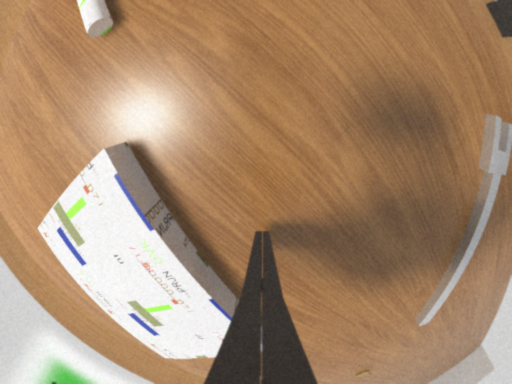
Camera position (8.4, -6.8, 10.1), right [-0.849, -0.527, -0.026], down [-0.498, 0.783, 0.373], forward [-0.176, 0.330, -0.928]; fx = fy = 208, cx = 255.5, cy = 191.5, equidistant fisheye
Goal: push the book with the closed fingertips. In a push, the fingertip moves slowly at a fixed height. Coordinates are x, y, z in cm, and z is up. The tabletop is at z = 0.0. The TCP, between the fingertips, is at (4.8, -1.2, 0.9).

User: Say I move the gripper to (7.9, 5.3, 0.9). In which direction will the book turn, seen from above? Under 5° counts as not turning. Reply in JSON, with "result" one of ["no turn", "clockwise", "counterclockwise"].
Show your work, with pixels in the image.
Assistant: The push goes from (262, 242) to (173, 283).
In the image, it goes mostly left.
The center of mass is at (143, 292).
The push's line passes through the center of mass.
Pushing left, through the center of mass, slides it with almost no turn.
Answer: {"result": "no turn"}
